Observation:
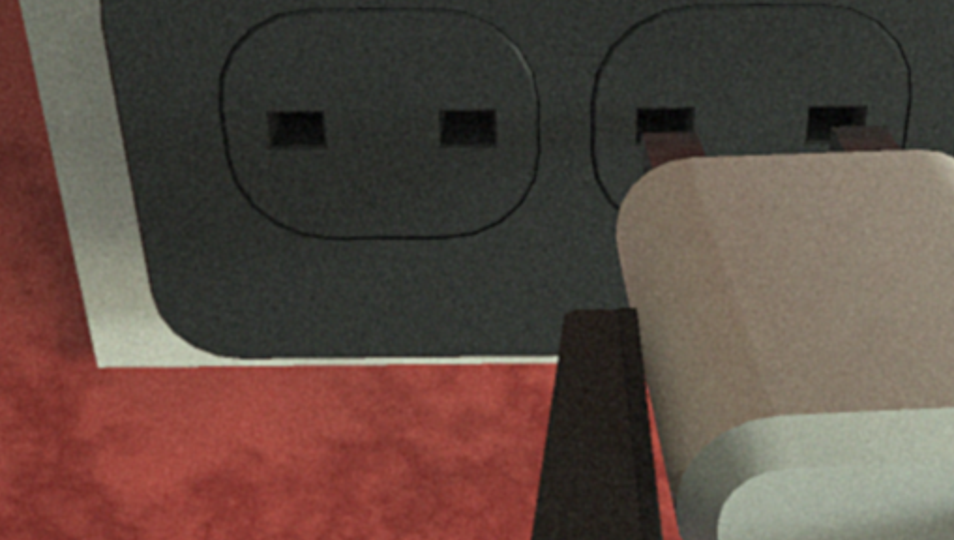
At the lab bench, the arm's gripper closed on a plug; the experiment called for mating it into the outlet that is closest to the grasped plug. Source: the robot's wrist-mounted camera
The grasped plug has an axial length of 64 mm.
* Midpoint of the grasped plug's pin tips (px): (762, 143)
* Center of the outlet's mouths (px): (749, 125)
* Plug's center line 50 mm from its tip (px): (881, 408)
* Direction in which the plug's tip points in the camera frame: [-0.07, -0.51, 0.86]
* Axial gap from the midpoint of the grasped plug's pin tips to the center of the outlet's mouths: 16 mm
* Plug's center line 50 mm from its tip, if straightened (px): (845, 403)
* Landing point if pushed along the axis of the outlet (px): (744, 87)
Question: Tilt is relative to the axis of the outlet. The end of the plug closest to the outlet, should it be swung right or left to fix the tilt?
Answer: It should be swung right.
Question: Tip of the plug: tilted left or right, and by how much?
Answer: Left by 3°
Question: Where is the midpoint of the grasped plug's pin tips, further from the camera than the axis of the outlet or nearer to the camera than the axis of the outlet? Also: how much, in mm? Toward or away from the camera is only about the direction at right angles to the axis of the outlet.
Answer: Nearer, 5 mm
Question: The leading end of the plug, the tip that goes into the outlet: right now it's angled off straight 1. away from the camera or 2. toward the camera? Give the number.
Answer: 2
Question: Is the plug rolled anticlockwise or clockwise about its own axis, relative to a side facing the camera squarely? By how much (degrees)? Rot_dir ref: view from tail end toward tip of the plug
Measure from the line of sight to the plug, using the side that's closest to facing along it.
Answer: Clockwise, 26°
